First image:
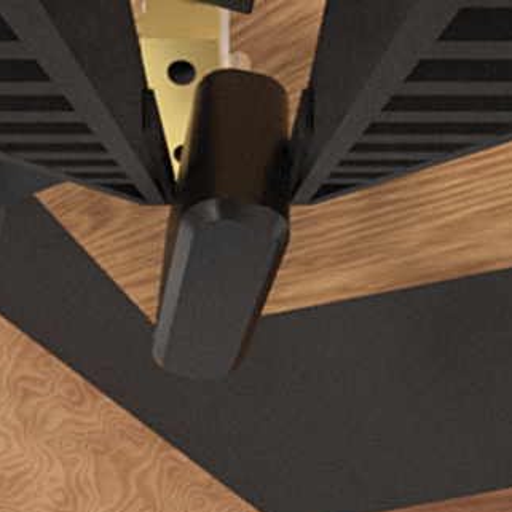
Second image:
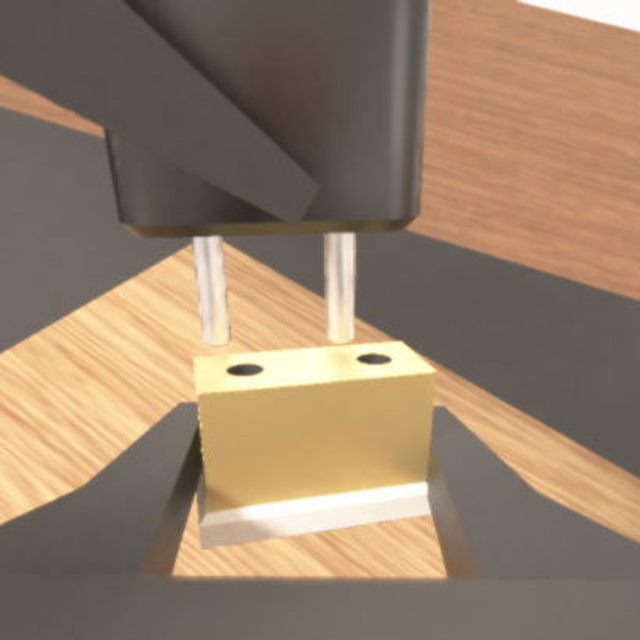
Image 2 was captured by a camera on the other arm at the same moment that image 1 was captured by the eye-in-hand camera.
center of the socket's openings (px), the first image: [184, 115]
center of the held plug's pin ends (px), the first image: [227, 105]
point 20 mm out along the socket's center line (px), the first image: [179, 188]
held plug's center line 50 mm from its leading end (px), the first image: [214, 308]
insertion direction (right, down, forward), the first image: [0.01, -0.84, 0.55]
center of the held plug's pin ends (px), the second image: [279, 341]
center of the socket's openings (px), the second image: [311, 364]
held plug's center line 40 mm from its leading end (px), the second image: [261, 38]
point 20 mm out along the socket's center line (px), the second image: [310, 219]
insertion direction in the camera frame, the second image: [0.00, 0.92, 0.40]
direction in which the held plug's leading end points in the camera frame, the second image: [0.02, 0.90, 0.43]
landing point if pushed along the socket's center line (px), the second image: [279, 347]
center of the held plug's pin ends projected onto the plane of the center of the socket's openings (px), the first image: [227, 102]
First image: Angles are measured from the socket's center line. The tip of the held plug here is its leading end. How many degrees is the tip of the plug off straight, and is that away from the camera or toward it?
2°, away from the camera
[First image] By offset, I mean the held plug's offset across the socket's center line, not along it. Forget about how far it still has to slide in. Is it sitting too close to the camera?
Yes
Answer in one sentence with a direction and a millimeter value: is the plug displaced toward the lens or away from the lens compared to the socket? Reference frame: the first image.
It is displaced 3.7 mm toward the lens.
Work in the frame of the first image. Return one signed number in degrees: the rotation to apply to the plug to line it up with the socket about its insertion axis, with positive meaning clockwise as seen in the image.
-12
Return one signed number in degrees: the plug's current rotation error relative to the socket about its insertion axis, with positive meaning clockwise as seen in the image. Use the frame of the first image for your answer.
12
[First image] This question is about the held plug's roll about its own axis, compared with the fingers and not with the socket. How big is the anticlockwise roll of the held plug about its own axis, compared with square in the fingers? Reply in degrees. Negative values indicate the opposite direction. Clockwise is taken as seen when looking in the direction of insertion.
-12
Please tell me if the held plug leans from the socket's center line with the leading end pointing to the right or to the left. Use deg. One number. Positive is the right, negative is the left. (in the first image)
+2
